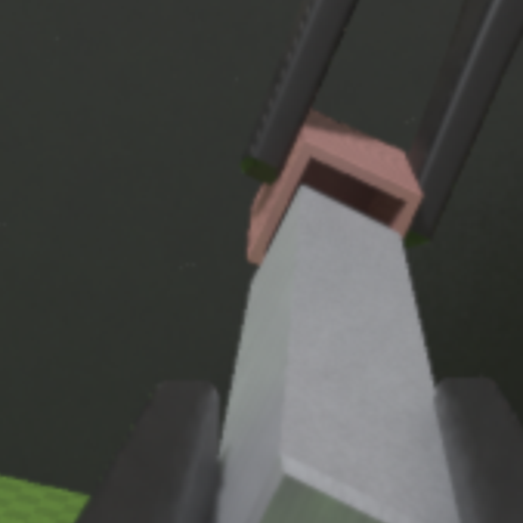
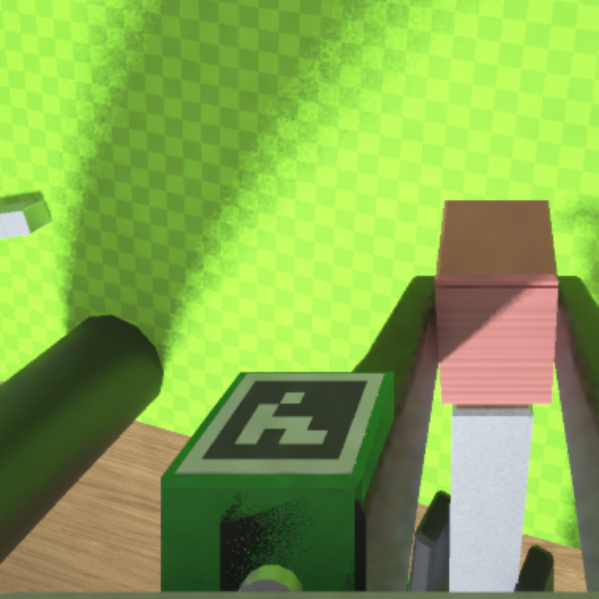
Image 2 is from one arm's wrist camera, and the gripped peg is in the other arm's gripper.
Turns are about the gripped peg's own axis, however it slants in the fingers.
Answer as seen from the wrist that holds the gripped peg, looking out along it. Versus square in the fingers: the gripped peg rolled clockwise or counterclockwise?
Clockwise

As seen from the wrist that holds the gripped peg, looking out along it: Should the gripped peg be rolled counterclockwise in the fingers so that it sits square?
Yes

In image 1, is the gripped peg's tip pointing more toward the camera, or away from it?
Away
